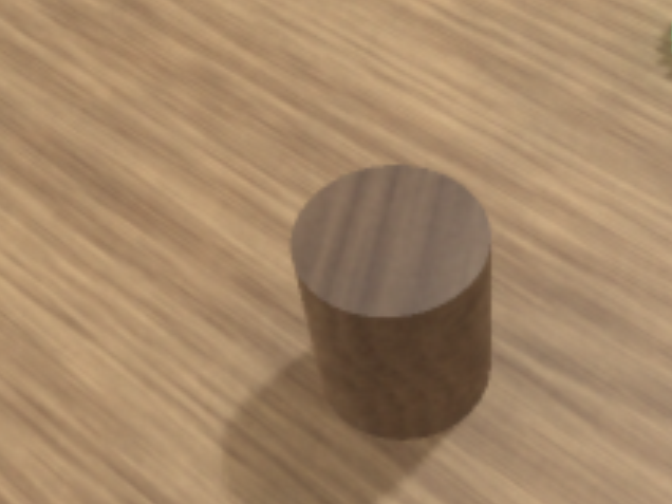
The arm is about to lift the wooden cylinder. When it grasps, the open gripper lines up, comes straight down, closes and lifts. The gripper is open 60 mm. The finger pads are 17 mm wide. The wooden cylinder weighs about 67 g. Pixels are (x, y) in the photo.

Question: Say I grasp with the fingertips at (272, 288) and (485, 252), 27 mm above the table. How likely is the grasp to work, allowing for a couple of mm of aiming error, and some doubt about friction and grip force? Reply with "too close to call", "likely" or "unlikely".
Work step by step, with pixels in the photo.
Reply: Way in: clear.
The fingers overlap it by 30 mm from their tips.
Width at the pads: 47 mm
Once gripped, the pads press on it about 15° from head-on.
Weight: about 67 g
Center of mass: (398, 306), 16 mm horizontally from the middle of where it's gripped
The pads can hold that.
Answer: likely
